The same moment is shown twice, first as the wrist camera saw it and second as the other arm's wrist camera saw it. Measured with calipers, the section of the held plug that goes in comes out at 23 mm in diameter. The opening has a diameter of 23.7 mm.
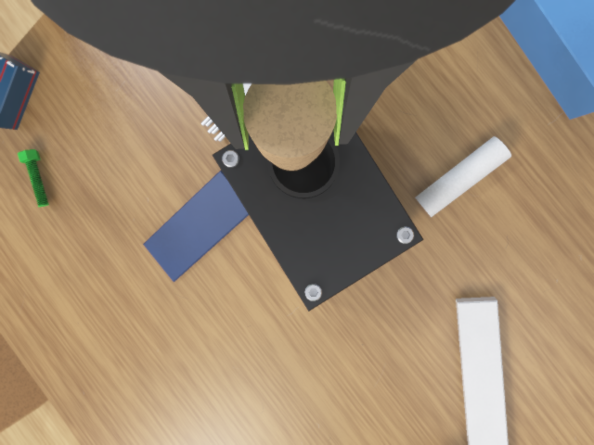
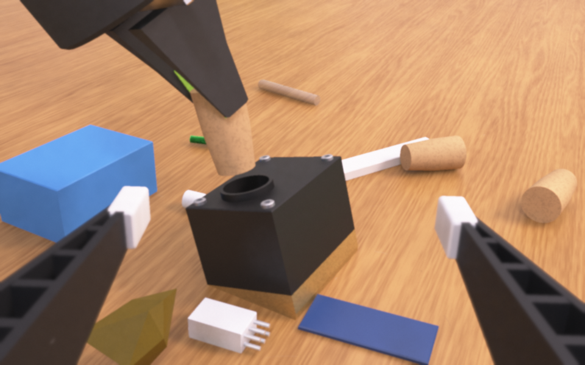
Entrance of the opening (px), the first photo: (303, 161)
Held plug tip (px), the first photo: (291, 144)
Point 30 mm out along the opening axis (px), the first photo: (305, 144)
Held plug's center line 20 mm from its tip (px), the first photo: (290, 130)
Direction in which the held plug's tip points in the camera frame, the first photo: [0.00, 0.03, 1.00]
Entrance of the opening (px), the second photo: (246, 183)
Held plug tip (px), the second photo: (236, 168)
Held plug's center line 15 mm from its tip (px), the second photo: (229, 139)
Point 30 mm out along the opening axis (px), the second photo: (231, 126)
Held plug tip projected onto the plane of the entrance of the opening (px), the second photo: (241, 188)
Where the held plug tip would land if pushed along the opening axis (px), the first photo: (291, 150)

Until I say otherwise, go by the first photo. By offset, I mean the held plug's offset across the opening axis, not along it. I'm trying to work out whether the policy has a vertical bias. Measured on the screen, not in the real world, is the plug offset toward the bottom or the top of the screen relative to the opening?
Top

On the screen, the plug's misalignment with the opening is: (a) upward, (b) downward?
(a) upward

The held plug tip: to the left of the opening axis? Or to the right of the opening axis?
Left

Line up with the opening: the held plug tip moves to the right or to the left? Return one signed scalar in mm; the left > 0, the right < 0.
-4.4

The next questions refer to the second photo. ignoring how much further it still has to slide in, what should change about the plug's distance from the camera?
make it farther

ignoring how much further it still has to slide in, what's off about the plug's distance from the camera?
it's too close

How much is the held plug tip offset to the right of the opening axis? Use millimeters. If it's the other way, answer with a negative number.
-2.7

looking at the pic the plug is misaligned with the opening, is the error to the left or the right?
to the left
